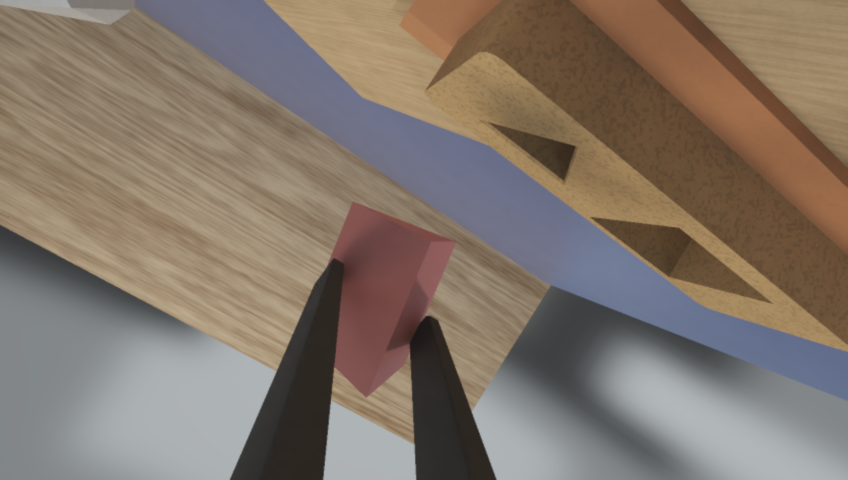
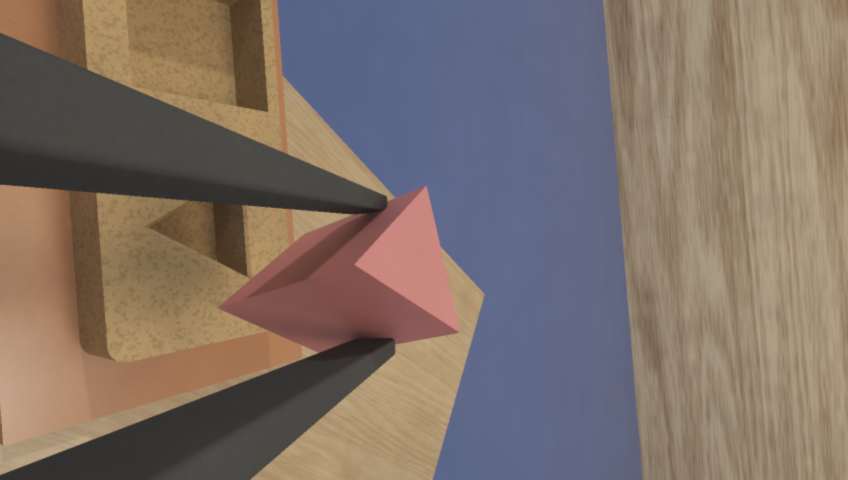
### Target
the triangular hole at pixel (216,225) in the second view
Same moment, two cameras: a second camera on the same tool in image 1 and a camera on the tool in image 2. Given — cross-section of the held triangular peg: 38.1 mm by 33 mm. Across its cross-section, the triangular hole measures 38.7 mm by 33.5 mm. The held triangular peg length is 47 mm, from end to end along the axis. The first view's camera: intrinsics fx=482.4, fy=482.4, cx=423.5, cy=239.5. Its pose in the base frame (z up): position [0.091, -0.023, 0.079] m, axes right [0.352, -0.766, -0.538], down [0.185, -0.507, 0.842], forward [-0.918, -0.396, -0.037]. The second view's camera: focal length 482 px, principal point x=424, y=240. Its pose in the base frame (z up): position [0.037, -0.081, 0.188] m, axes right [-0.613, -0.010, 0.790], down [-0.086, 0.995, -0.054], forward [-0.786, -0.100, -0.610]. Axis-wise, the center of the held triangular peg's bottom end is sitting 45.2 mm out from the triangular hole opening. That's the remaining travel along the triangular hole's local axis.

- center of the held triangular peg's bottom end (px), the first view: x=413, y=227
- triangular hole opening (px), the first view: x=538, y=151
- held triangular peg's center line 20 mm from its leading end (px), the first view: x=389, y=286
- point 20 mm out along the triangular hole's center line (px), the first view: x=507, y=201
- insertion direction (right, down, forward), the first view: [0.54, -0.84, 0.04]
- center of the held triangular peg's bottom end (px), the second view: x=287, y=298
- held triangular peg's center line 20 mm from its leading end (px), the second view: x=336, y=283
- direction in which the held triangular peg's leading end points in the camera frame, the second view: [-0.80, 0.26, 0.54]
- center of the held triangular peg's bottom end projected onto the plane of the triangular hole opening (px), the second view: x=205, y=295
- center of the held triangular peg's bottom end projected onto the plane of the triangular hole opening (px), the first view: x=491, y=106

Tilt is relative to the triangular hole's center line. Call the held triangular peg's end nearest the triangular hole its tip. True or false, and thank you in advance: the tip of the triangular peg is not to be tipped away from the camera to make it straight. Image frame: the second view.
False

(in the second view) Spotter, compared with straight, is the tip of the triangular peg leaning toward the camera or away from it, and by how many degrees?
Toward the camera, 4°

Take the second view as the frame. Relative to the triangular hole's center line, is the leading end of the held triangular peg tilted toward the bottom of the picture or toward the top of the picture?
down

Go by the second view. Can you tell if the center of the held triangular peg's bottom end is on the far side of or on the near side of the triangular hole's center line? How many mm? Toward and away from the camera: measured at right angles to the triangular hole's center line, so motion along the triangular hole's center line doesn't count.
5 mm to the near side

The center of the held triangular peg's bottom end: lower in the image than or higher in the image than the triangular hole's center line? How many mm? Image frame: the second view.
24 mm lower

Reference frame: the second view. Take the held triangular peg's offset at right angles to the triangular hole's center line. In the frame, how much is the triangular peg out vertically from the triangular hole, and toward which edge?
24 mm, toward the bottom edge

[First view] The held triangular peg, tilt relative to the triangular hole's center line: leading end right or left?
left

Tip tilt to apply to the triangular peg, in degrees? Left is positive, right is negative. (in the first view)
-10°

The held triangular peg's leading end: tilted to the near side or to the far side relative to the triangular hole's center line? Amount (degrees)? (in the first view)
8° to the near side
